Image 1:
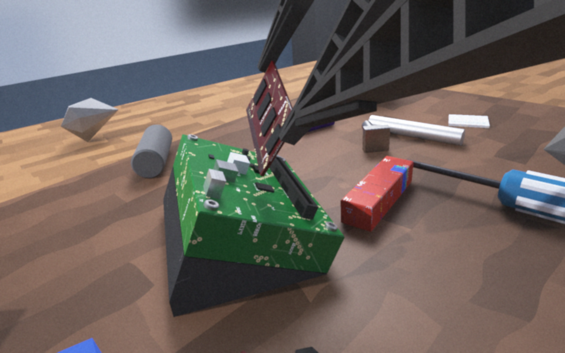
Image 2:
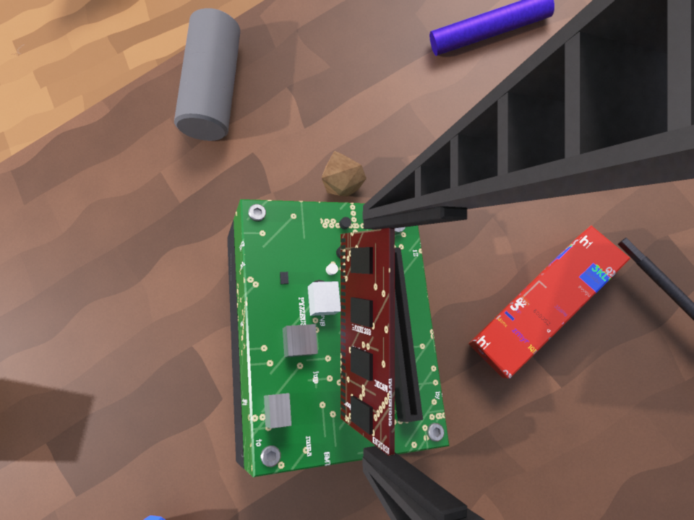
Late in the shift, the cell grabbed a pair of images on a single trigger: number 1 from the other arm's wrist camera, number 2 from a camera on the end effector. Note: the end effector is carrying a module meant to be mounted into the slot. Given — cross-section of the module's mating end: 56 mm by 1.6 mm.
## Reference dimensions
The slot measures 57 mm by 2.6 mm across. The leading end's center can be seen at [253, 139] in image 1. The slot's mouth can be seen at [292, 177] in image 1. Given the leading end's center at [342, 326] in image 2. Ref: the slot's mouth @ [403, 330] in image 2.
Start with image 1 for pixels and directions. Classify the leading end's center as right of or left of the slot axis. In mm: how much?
Left, 25.4 mm

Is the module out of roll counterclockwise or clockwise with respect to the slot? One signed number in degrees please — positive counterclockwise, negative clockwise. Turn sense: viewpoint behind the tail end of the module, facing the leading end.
0.0

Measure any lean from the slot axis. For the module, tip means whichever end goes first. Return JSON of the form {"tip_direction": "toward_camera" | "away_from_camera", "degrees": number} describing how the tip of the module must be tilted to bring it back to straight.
{"tip_direction": "toward_camera", "degrees": 12.8}

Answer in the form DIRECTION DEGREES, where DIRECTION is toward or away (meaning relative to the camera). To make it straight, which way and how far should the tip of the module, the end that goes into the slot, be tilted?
toward 12.8

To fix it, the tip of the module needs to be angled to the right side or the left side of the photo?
It needs to be angled to the right side.

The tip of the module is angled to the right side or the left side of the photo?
It is angled to the left side.

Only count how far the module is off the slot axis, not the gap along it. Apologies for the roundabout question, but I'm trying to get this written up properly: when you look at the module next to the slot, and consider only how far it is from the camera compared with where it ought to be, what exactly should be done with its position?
Move it farther from the camera
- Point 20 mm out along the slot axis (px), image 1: [306, 143]
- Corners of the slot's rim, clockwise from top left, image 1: [275, 156], [279, 157], [314, 204], [309, 203]
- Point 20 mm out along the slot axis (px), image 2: [430, 321]
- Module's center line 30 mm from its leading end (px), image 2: [390, 341]
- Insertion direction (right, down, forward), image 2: [-0.32, 0.27, 0.91]
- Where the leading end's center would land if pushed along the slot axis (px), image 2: [328, 332]
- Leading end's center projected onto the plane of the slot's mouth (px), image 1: [244, 166]

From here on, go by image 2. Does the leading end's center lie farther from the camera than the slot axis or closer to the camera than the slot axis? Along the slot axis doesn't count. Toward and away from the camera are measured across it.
Closer

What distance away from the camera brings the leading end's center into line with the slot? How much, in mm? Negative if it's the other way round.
26.0
